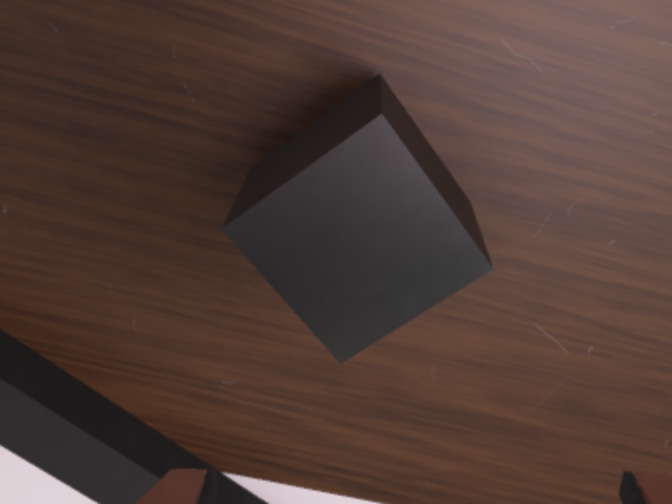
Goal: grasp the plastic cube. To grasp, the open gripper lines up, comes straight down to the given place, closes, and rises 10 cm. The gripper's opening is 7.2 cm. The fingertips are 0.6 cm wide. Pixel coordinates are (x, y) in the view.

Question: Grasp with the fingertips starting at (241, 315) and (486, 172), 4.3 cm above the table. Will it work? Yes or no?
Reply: Yes
